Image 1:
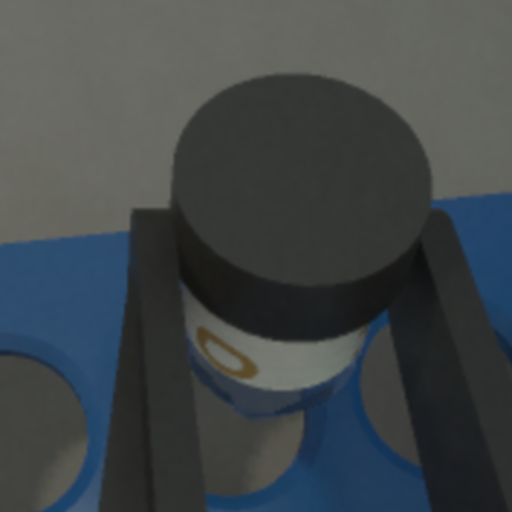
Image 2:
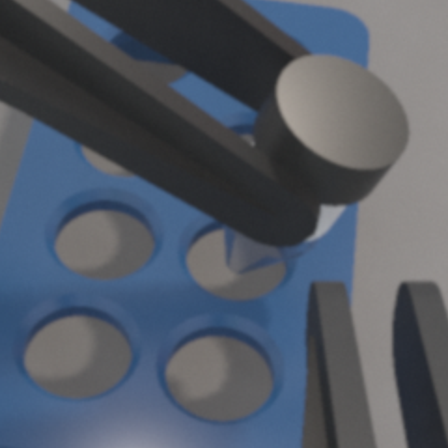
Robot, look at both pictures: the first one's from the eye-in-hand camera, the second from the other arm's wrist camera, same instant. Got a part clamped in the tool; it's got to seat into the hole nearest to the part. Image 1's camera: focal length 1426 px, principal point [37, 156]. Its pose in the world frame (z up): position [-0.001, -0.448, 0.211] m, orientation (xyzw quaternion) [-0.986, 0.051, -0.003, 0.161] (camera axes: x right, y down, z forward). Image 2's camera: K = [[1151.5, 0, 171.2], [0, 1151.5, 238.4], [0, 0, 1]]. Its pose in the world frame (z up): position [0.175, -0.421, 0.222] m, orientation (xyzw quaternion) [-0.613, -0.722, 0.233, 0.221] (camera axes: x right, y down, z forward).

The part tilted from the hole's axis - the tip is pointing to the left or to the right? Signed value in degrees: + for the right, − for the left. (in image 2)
-17

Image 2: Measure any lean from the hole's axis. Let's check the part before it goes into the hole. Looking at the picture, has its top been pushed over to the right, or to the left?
Right

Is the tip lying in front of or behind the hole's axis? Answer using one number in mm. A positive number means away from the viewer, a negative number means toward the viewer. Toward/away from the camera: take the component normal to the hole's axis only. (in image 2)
-3.6

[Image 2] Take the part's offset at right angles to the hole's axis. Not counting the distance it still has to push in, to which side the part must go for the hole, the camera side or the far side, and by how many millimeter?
To the far side, 3.6 mm.
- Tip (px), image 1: [254, 402]
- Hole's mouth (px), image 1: [226, 408]
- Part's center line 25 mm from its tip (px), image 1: [274, 308]
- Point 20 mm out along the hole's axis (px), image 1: [246, 382]
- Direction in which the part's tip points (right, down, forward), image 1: [0.03, 0.58, 0.82]
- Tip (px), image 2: [237, 263]
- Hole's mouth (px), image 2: [237, 252]
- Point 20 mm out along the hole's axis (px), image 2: [245, 193]
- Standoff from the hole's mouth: 0.9 mm
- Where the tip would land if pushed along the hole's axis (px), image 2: [236, 265]
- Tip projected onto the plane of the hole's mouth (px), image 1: [253, 403]

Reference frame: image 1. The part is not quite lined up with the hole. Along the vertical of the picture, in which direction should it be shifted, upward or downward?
Downward

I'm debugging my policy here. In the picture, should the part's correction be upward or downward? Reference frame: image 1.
Downward
